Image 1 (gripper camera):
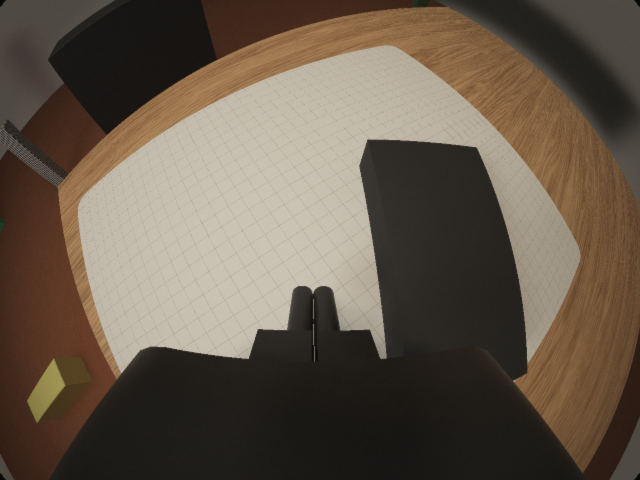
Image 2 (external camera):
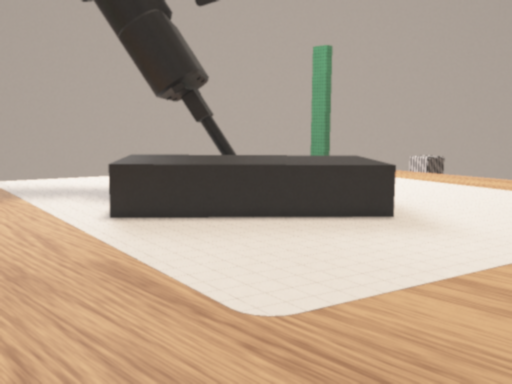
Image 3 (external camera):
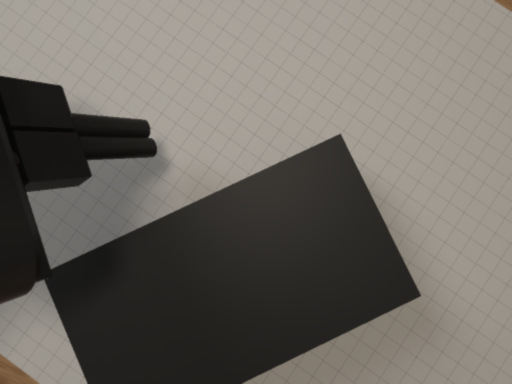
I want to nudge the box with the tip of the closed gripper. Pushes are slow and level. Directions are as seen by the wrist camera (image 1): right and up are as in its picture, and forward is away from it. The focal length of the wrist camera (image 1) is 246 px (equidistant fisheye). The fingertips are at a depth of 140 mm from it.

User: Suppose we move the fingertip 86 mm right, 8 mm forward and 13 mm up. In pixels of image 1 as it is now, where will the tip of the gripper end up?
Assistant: (444, 267)

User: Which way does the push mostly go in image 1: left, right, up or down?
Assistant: right

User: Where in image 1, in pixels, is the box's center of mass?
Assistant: (450, 264)

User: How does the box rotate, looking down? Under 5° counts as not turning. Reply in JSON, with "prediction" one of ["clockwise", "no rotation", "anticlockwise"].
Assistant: {"prediction": "no rotation"}
